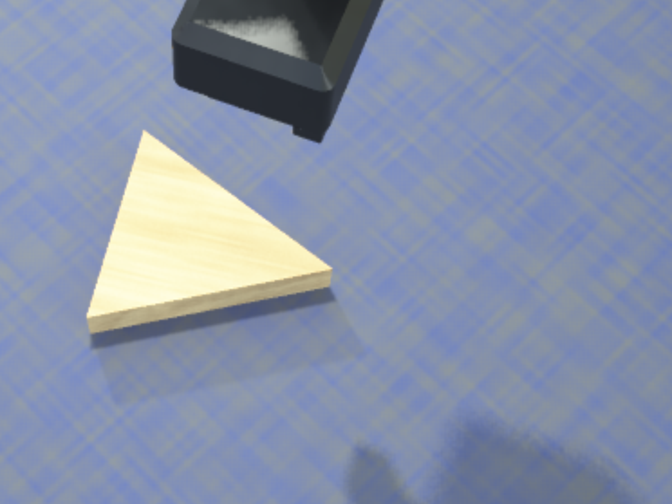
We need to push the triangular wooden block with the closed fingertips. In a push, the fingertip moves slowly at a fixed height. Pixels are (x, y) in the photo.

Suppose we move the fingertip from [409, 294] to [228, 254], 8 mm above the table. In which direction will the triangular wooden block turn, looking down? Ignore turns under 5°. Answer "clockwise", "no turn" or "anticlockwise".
no turn
